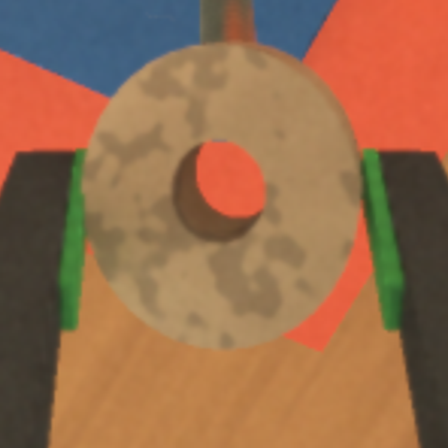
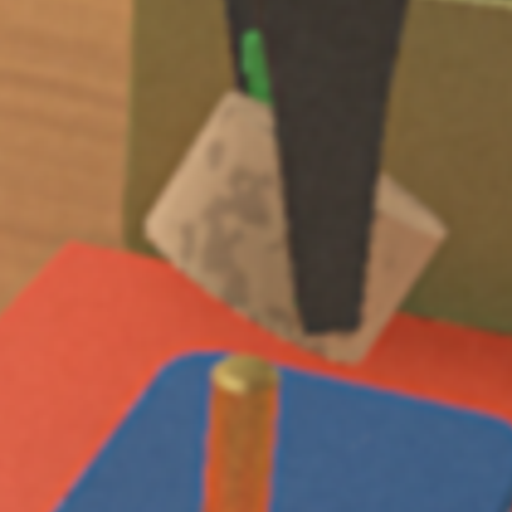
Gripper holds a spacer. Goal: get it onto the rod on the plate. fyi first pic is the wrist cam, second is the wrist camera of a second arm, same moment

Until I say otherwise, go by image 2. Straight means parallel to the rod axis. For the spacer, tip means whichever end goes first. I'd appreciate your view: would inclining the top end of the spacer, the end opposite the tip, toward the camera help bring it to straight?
Yes
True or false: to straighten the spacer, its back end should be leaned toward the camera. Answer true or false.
true
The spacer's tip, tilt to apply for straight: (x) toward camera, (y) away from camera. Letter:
y
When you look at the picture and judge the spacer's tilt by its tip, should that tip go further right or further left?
The tip should go further right.
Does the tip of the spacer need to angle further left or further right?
Further right
